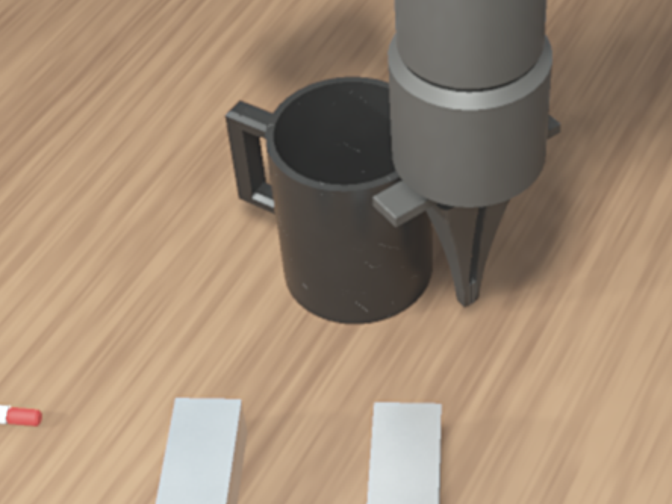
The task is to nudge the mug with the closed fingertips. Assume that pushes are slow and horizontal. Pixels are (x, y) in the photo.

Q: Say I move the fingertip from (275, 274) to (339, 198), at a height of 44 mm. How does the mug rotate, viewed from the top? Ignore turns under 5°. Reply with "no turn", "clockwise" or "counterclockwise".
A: no turn
